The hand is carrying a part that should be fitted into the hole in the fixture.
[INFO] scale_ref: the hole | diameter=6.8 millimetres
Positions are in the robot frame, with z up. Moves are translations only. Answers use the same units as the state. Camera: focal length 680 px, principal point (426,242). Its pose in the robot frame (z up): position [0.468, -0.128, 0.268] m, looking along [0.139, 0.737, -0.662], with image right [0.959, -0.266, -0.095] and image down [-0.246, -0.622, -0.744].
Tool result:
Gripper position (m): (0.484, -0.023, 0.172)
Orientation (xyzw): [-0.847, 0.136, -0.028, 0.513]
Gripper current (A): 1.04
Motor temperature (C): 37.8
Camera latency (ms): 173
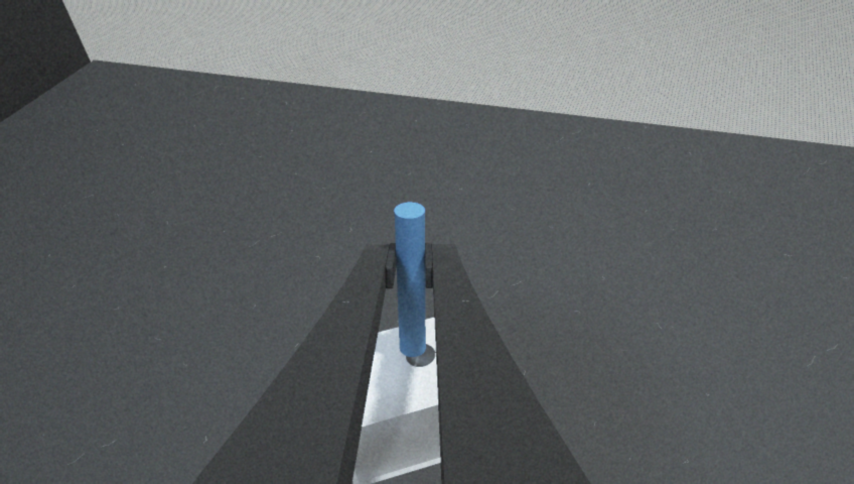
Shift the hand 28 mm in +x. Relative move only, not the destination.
(0.028, 0.000, 0.000)
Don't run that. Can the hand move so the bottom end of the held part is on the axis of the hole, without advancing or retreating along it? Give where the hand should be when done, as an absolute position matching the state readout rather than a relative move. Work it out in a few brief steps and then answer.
Now at (0.484, -0.023, 0.172)
Move by (0.001, -0.002, 0.000)
x: 0.484 + 0.001 = 0.485
y: -0.023 - 0.002 = -0.025
z: 0.172 + 0.000 = 0.172
Answer: (0.485, -0.025, 0.172)
